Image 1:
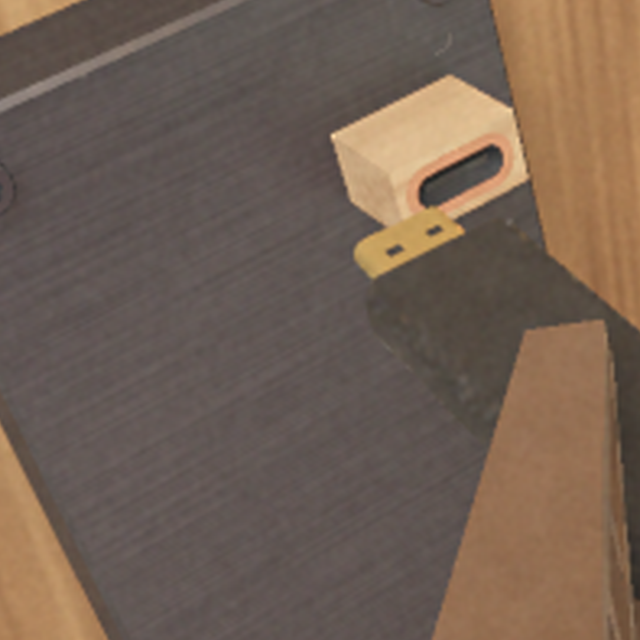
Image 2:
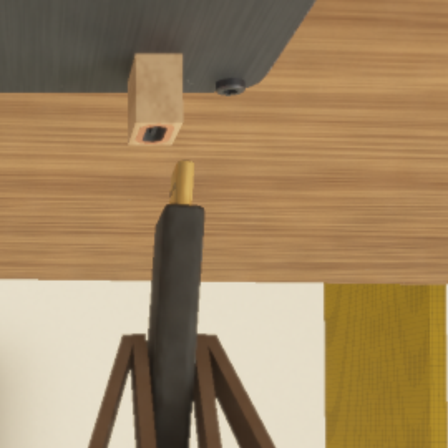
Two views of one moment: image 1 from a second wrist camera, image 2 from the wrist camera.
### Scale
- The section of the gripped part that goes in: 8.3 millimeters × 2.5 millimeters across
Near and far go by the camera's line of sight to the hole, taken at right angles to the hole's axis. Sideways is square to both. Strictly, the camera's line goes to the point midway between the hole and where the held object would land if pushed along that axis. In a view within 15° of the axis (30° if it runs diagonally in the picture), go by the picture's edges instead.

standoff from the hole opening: 8 mm
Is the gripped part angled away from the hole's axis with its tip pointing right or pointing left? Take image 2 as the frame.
right
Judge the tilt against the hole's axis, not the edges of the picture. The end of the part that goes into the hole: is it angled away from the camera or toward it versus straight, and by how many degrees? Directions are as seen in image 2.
Away from the camera, 3°
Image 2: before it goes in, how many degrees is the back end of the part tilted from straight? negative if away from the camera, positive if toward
+3°
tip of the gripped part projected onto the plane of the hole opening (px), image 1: (350, 201)
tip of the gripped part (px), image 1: (397, 234)
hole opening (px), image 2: (154, 134)
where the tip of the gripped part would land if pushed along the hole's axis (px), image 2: (182, 114)
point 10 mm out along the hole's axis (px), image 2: (154, 198)
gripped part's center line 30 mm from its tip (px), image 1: (605, 428)
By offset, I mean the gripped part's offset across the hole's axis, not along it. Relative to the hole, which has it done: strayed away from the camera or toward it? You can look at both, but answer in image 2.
toward
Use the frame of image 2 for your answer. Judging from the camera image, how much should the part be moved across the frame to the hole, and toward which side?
4 mm toward the left
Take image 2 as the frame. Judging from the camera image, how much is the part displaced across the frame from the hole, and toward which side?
4 mm toward the right
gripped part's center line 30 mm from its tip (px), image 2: (168, 374)
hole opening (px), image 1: (461, 176)
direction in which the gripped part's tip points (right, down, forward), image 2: [0.08, -0.99, 0.08]
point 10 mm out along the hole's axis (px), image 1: (524, 217)
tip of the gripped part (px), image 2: (182, 168)
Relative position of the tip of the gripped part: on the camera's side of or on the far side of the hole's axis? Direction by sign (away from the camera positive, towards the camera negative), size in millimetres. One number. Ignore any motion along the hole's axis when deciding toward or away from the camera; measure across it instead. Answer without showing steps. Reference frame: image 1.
-8
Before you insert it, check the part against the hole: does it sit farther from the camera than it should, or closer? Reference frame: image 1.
Closer
